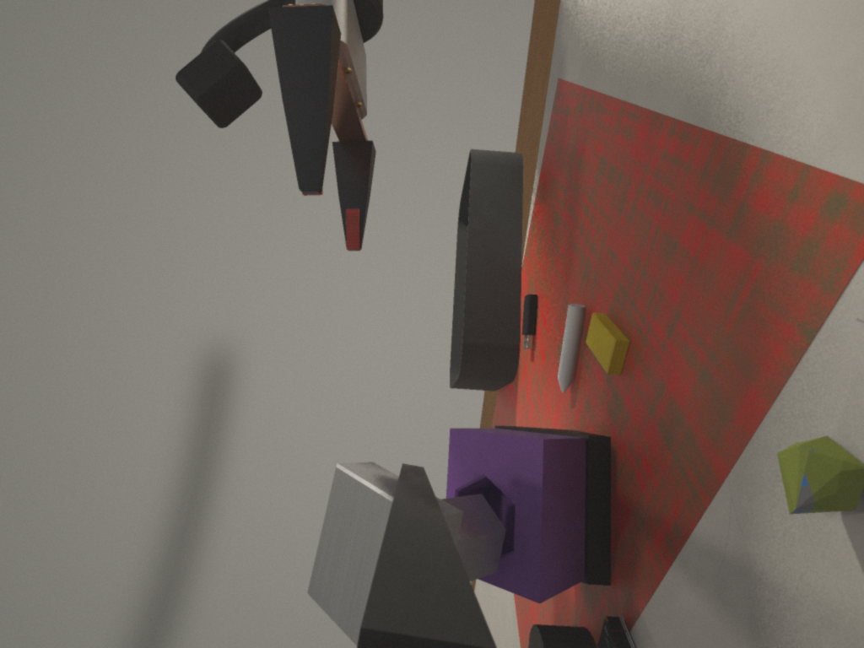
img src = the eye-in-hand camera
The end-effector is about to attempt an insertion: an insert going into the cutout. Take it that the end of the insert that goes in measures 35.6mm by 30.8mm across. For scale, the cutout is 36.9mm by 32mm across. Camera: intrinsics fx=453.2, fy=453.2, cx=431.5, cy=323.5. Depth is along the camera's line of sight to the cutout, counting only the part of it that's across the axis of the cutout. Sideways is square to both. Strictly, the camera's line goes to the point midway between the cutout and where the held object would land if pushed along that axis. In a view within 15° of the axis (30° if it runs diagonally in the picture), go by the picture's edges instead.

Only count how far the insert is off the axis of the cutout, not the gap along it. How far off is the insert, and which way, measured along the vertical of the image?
4.9 mm toward the bottom
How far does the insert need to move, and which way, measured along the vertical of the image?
4.9 mm toward the top
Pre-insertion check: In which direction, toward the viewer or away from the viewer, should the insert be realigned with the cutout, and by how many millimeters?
Toward the viewer, 3.1 mm
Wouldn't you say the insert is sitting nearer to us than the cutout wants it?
No
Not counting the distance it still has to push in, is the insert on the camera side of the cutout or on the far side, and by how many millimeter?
On the far side, 3.1 mm.
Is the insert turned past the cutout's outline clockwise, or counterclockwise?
clockwise
